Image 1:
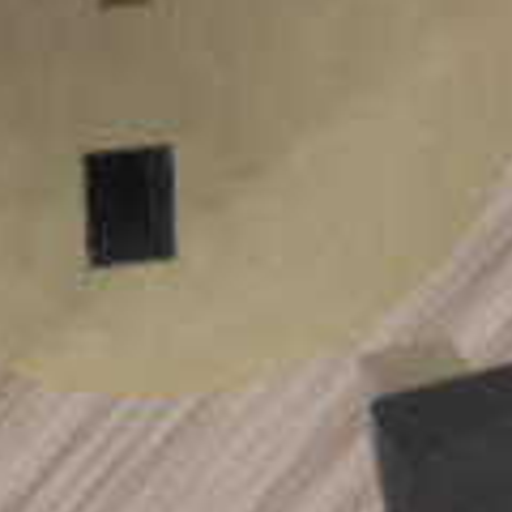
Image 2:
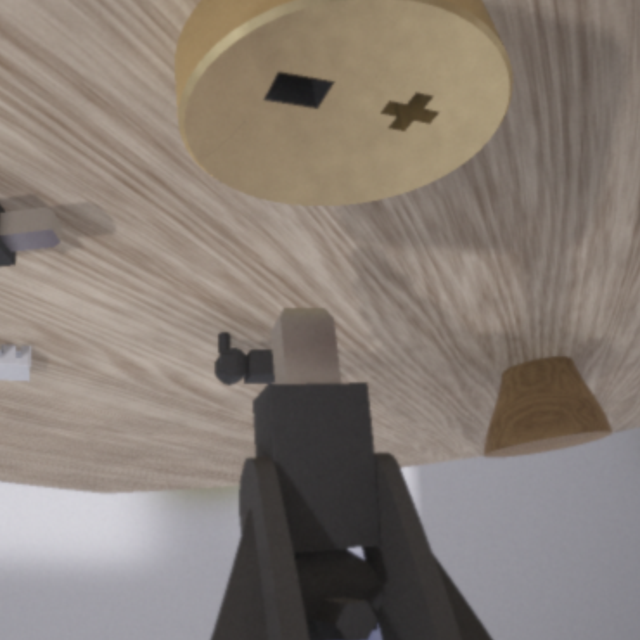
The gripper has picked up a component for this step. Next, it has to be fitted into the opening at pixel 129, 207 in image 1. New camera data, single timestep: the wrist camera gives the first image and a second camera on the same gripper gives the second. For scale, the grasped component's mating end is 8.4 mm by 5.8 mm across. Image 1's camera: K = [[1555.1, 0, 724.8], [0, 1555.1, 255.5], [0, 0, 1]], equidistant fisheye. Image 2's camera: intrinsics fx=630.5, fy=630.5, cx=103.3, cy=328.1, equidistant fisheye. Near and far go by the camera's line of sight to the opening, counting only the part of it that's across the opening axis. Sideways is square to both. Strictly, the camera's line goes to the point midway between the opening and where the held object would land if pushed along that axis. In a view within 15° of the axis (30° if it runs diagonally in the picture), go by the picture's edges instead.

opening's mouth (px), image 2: [298, 90]
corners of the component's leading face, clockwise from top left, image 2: [283, 308], [325, 308], [316, 319], [276, 319]
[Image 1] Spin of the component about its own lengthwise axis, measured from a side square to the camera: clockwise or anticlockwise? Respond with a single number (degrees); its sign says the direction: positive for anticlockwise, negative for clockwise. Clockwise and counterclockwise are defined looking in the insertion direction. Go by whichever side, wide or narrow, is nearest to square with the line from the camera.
-24
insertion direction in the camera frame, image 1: [-0.51, -0.38, 0.77]
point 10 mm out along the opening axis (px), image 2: [308, 139]
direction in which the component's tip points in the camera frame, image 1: [-0.49, -0.38, 0.78]
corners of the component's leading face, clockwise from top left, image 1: [358, 354], [428, 337], [438, 426], [371, 444]
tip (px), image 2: [300, 313]
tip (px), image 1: [399, 391]
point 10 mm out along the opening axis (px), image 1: [154, 255]
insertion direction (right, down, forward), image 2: [0.01, -0.94, 0.33]
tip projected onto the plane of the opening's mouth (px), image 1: [256, 195]
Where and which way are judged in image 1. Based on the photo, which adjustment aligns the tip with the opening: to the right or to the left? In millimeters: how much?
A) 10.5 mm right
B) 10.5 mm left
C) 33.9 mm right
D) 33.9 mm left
B
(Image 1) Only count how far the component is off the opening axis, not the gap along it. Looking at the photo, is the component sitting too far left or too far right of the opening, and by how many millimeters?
Too far right, 10.5 mm
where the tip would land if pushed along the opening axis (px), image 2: [276, 128]
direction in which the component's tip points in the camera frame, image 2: [0.00, -0.94, 0.35]
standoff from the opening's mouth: 34.8 mm
